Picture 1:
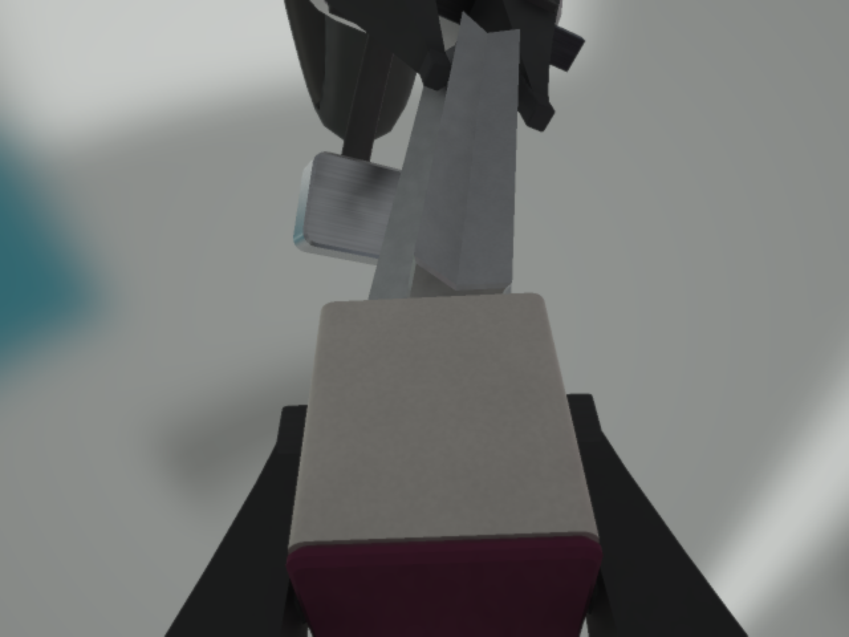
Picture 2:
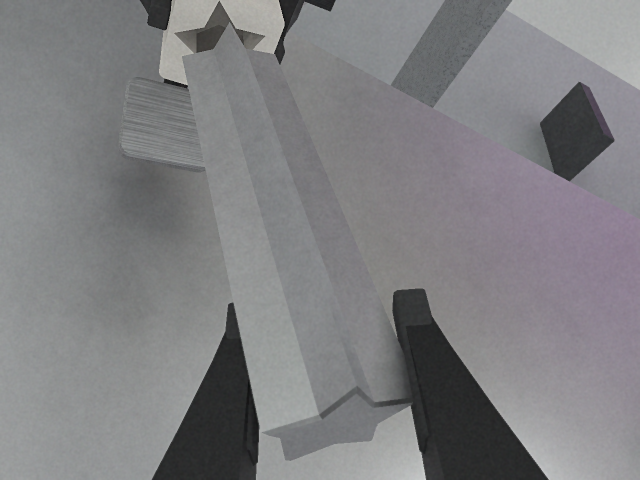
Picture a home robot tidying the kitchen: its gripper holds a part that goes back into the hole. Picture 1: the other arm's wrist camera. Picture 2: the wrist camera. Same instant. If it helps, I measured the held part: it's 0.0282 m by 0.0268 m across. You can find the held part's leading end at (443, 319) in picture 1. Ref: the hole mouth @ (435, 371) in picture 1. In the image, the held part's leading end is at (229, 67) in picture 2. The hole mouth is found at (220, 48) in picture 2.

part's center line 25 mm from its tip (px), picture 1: (454, 236)
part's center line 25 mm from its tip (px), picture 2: (244, 115)
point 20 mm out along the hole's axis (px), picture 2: (222, 79)
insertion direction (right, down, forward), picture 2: [-0.15, -0.72, 0.67]
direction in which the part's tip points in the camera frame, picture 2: [-0.27, -0.74, 0.61]
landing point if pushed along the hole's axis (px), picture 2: (227, 47)
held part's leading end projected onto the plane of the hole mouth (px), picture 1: (447, 374)
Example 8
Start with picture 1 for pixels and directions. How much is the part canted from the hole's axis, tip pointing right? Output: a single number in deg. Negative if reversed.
-7.7
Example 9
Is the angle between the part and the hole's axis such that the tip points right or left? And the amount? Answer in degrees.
7.7° left
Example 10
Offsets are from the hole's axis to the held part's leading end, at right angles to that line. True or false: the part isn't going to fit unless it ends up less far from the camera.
True
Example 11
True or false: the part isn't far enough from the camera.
False
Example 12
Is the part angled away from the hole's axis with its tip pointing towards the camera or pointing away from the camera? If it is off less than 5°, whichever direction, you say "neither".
neither
